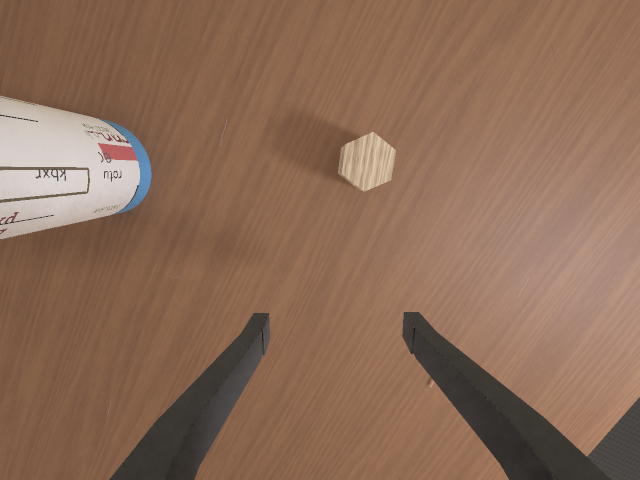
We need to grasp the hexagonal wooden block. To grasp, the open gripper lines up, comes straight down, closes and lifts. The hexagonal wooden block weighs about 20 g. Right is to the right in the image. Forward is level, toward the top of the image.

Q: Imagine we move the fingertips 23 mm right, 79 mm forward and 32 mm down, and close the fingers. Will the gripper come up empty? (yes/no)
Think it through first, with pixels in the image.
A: Open fingertips: [311, 181] and [435, 180]
Their height above the table: 45 mm
Way in: clear.
Between the pads: nothing. They close 7 mm short of it.
Answer: yes

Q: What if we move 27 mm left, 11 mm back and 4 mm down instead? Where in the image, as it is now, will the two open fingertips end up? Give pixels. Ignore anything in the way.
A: [225, 339] and [353, 338]

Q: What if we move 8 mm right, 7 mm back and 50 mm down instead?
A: [291, 299] and [394, 298]
